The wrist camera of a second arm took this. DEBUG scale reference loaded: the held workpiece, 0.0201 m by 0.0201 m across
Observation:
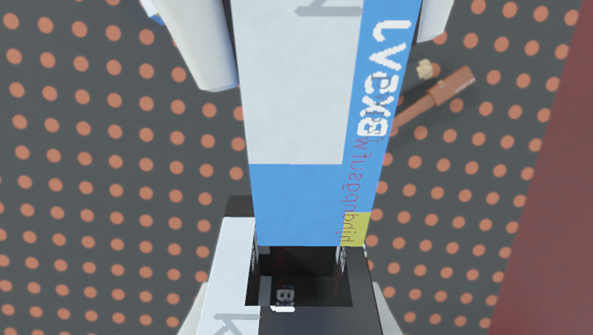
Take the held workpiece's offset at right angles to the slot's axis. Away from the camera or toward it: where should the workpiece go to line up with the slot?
Away from it
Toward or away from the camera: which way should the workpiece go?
Away from the camera
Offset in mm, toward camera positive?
0.8 mm
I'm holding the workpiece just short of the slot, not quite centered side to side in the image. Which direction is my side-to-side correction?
Leftward.
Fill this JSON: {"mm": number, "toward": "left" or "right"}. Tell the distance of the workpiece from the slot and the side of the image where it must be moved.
{"mm": 1.9, "toward": "left"}
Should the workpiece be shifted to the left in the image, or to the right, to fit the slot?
It should be shifted to the left.
